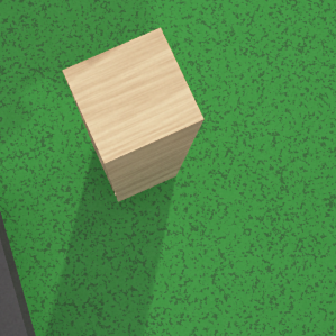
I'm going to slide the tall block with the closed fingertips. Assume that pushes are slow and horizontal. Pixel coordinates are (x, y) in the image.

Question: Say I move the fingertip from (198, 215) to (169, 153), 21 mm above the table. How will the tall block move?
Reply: It slides, and turns counterclockwise by about 30° (seen from above).
